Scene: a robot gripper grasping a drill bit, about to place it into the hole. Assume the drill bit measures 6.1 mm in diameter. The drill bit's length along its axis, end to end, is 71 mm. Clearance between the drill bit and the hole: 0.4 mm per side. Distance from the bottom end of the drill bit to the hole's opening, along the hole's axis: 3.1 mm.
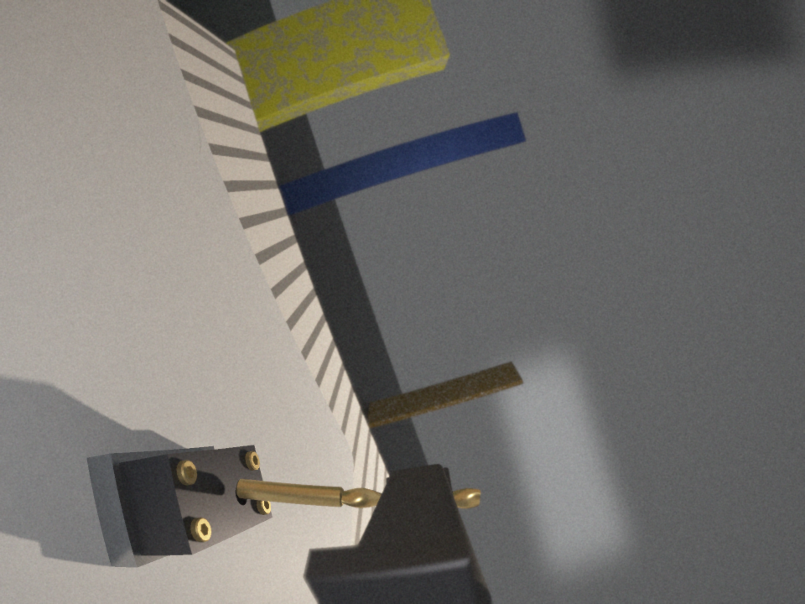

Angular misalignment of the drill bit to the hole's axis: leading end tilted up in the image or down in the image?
up
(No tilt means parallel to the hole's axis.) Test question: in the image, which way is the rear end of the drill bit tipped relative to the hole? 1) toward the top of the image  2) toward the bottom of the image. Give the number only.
2
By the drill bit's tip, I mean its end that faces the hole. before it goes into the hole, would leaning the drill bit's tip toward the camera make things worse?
yes
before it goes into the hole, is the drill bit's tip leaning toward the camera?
yes
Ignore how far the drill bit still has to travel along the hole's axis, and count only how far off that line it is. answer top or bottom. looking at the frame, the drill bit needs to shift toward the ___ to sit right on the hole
bottom
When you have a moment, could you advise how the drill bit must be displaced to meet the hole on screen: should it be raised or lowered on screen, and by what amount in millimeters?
Lowered, 2.2 mm
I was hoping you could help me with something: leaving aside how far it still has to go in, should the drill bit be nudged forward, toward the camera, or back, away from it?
back
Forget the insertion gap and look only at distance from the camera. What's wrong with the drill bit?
Too close to the camera.
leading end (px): (239, 488)
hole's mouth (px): (241, 494)
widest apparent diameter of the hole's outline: 22 px
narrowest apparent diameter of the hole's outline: 11 px
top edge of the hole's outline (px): (239, 484)
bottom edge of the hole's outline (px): (243, 505)
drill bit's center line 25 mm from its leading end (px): (319, 495)
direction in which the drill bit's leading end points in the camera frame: [-1.00, -0.01, 0.02]
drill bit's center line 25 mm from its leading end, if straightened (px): (312, 474)
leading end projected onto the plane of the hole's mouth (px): (230, 489)
